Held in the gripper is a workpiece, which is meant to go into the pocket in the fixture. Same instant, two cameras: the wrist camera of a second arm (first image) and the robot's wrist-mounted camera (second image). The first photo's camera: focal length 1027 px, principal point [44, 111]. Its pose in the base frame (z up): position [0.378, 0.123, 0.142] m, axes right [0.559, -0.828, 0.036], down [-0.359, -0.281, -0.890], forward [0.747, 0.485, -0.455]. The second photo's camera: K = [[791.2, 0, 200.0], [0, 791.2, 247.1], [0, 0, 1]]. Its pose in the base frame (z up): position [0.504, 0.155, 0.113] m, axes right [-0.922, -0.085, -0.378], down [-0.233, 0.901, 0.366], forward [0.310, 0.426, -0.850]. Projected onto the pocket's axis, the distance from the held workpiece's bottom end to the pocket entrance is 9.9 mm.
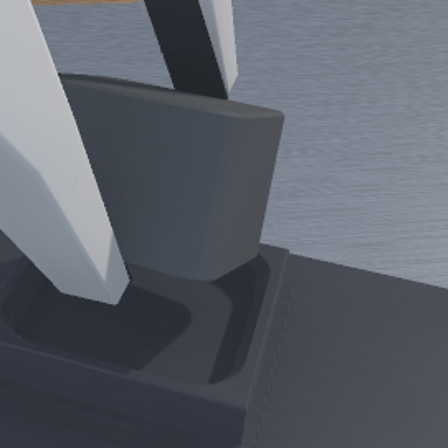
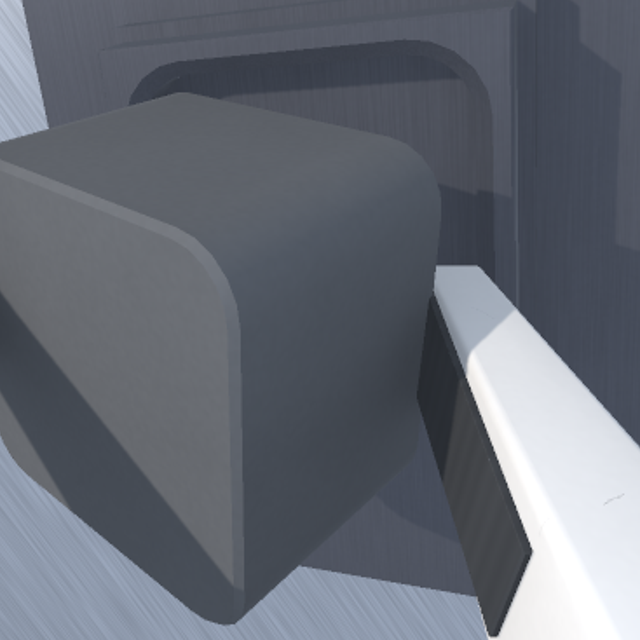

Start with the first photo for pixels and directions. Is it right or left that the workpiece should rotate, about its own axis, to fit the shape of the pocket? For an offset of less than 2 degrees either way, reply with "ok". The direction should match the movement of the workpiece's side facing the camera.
Right
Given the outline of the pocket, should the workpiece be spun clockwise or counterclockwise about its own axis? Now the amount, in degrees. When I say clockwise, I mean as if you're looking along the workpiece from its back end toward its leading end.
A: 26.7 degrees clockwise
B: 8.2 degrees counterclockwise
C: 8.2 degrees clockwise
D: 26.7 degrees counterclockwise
B
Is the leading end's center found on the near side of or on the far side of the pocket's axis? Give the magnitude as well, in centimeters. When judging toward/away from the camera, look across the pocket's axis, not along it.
0.05 cm to the far side
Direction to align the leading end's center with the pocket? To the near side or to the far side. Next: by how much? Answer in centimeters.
0.05 cm to the near side
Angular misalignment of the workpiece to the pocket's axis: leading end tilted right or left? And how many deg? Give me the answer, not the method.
5.3 degrees left
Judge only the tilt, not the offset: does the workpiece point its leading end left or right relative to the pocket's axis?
Left
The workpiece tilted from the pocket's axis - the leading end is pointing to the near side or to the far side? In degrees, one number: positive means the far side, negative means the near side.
-22.4
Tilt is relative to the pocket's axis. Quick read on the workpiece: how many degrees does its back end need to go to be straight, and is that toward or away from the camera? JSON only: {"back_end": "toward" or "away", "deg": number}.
{"back_end": "toward", "deg": 22.4}
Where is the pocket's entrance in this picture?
[139, 288]
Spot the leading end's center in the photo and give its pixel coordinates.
[136, 243]
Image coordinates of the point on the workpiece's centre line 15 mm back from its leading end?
[150, 165]
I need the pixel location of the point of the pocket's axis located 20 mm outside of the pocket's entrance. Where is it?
[148, 199]
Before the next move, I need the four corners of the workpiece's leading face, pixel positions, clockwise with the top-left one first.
[0, 229], [84, 209], [259, 255], [202, 286]
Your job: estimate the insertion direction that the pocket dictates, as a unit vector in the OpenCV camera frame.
[-0.04, 0.89, 0.45]
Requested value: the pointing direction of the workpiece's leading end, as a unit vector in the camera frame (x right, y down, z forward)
[-0.18, 0.98, 0.09]
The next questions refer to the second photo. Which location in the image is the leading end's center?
[280, 276]
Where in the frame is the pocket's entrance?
[302, 233]
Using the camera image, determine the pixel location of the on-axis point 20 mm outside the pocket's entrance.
[252, 300]
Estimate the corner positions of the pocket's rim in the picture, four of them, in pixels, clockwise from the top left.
[130, 81], [471, 52], [480, 389], [179, 366]
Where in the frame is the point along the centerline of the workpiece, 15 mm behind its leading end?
[188, 325]
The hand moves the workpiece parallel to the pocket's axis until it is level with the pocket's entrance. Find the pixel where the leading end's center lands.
[303, 245]
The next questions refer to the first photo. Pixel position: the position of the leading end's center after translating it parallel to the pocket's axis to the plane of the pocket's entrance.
[132, 285]
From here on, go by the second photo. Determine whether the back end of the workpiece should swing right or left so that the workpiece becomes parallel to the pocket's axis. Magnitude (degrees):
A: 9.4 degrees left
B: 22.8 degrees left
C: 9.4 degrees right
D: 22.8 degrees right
D
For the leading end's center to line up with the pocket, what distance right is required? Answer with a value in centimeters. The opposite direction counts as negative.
-0.01
